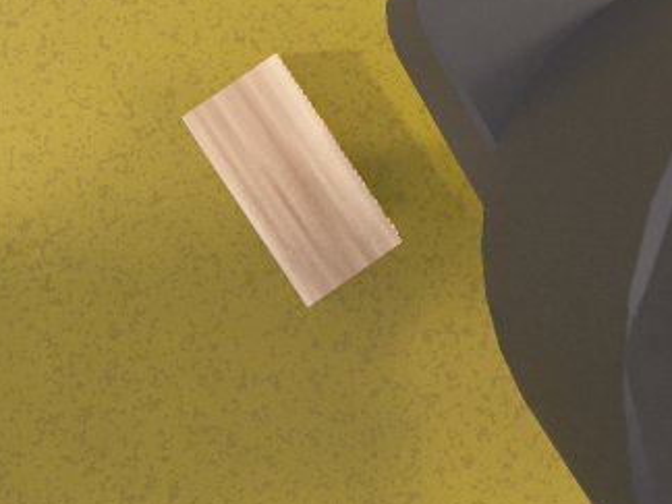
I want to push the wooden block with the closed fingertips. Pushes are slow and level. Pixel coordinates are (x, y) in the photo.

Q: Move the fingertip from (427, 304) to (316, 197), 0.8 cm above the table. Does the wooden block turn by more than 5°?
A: No
